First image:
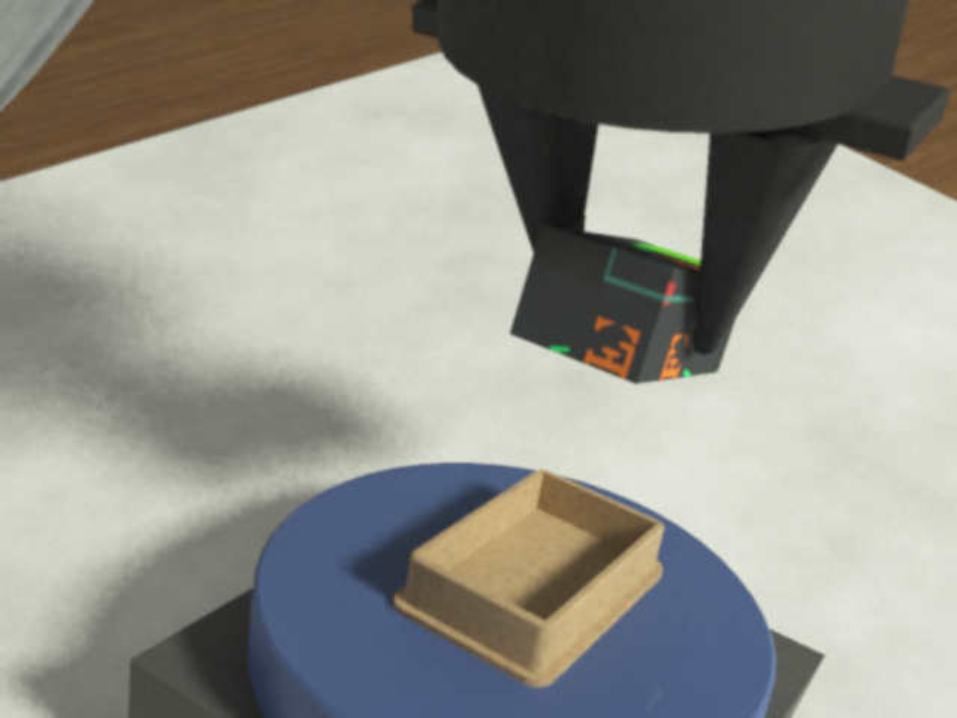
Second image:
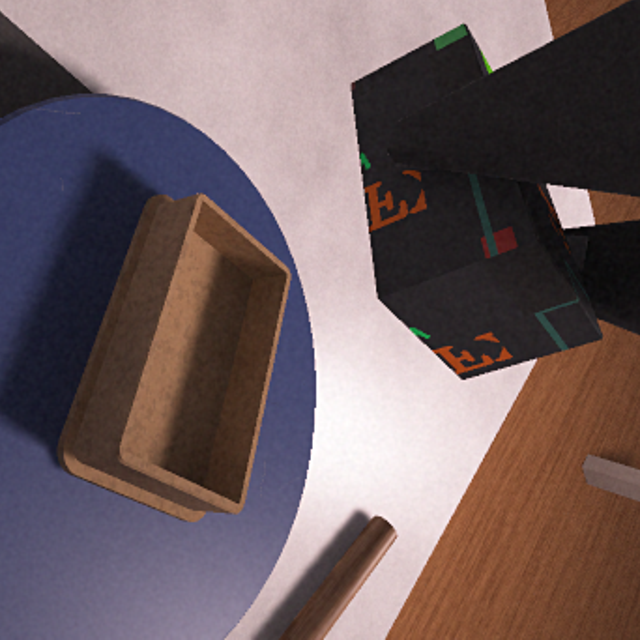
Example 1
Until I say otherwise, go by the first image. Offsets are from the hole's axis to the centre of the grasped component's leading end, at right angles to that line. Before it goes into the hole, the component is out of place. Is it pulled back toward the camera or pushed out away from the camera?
Pushed out
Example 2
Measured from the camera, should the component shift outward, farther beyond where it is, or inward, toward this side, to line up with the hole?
Inward
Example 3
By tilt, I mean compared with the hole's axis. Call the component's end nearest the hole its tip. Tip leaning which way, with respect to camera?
Toward the camera.
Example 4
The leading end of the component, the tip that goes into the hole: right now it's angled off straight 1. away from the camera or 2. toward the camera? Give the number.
2
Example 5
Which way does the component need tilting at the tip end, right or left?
Right
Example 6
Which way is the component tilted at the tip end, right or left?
Left
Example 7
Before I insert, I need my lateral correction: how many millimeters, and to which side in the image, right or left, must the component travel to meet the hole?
7.5 mm, left
